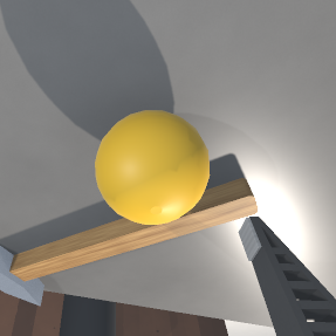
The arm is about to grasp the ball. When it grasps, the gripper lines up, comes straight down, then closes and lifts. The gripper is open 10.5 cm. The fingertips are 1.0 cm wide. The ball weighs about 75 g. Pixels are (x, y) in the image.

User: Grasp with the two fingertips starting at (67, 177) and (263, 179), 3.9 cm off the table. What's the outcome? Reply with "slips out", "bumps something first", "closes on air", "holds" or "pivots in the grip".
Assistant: holds
